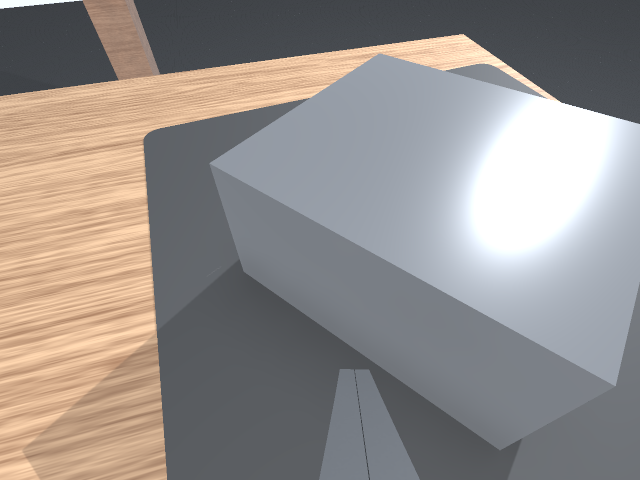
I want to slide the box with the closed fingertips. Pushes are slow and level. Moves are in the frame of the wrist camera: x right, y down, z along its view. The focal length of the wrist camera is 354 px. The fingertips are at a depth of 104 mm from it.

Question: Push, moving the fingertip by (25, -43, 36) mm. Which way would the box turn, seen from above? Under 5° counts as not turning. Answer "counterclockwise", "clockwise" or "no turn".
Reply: no turn

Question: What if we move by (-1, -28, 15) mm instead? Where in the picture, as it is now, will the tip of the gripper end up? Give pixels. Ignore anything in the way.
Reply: (345, 288)

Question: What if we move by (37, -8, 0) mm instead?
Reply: (480, 365)

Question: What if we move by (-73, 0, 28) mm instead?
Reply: (151, 359)

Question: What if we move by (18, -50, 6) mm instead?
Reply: (410, 222)

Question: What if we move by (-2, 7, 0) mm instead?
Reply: (347, 414)

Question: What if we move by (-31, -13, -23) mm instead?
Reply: (228, 377)

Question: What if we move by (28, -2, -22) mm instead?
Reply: (481, 419)
